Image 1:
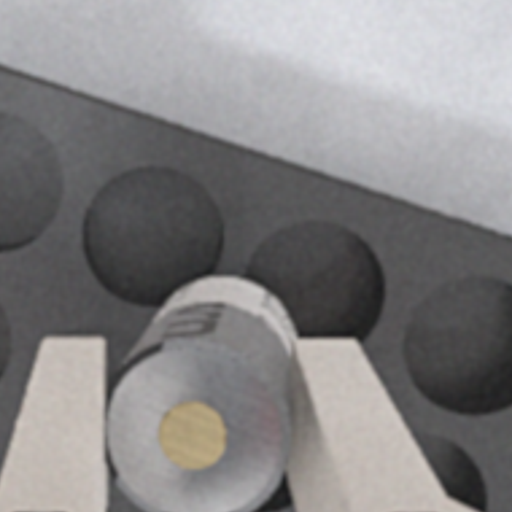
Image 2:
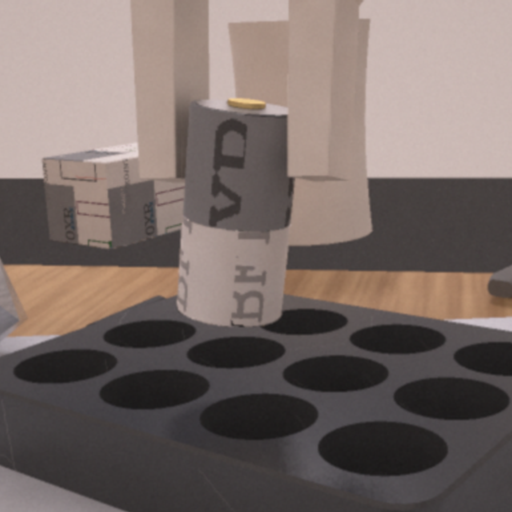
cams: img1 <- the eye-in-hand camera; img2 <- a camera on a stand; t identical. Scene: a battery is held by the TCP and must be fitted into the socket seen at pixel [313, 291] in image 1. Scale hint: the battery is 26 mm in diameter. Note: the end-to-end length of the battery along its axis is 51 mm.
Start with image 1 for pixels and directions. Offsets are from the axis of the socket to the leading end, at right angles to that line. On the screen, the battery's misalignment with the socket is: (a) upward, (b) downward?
(b) downward
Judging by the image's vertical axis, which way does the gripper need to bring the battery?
Up
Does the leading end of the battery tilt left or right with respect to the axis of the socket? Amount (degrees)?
Right, 8°
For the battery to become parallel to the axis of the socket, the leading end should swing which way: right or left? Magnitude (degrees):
Left, 8°
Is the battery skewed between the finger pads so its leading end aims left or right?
Right
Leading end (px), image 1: (223,348)
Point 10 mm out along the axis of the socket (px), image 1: (320,300)
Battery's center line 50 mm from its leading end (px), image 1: (192,433)
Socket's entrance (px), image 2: (154,388)
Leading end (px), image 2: (229,310)
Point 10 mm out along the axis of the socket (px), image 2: (152,351)
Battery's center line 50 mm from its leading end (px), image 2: (246,106)
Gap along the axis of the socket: 19.8 mm
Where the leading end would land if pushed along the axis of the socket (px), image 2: (232,384)
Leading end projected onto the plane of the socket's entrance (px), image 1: (218,325)
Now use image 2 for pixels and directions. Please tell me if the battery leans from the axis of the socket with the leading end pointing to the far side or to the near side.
Far side
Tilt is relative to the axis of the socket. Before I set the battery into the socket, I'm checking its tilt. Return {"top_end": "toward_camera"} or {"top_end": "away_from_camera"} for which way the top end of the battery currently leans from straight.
{"top_end": "toward_camera"}
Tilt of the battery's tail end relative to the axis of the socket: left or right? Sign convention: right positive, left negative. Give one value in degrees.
7
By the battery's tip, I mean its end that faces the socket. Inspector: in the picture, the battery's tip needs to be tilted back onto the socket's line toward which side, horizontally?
Right
